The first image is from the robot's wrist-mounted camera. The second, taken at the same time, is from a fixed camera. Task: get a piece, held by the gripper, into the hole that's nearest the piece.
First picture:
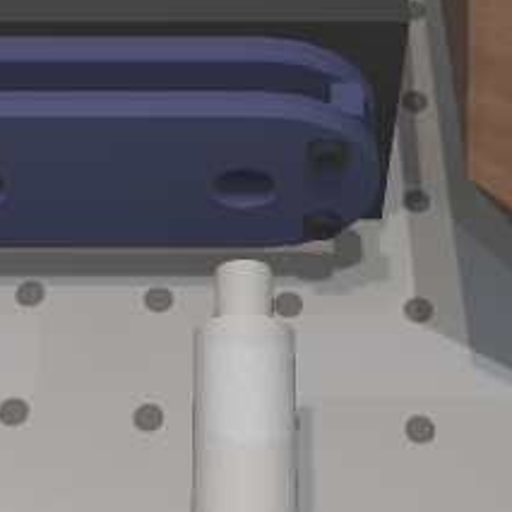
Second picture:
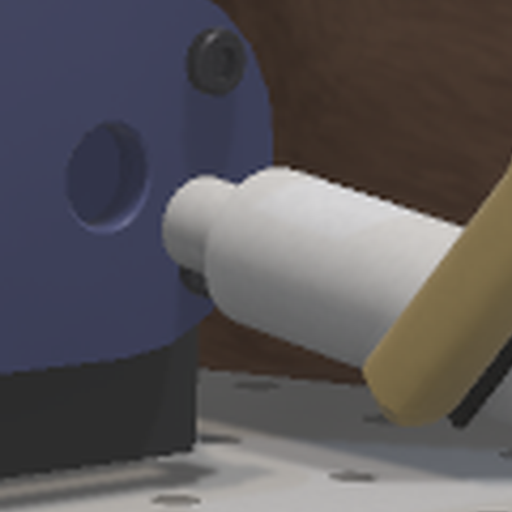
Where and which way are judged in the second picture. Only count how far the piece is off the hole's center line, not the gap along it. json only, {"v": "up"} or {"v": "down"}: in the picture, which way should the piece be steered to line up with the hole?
{"v": "up"}

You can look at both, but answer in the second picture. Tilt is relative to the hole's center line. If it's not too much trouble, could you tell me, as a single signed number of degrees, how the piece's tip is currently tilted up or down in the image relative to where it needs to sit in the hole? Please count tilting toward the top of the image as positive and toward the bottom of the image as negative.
+5°

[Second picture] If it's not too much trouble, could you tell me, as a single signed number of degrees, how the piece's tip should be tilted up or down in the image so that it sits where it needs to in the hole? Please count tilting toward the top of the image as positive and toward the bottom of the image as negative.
-5°

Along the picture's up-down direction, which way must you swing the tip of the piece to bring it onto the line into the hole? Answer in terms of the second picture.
Downward

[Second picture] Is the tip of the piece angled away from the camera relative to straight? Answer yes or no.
no

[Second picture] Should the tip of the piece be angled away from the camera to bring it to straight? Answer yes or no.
yes

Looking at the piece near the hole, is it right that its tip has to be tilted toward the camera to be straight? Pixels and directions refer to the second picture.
No
